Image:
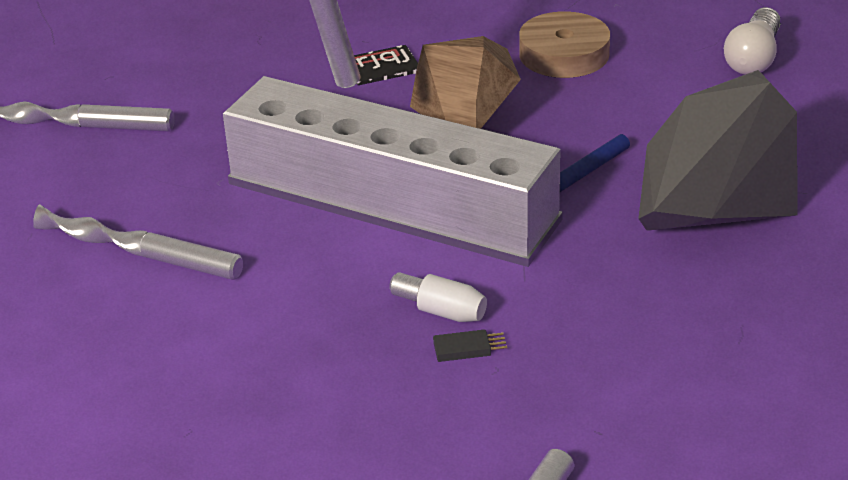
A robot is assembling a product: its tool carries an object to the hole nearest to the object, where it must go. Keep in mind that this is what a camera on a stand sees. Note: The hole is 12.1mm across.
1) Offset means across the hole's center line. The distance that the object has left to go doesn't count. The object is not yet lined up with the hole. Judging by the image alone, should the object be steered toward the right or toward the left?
Toward the left
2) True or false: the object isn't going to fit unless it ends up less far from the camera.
True
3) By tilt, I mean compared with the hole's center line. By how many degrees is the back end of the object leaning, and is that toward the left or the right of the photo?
11°, toward the left.
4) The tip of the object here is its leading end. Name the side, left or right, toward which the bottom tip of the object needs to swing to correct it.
left
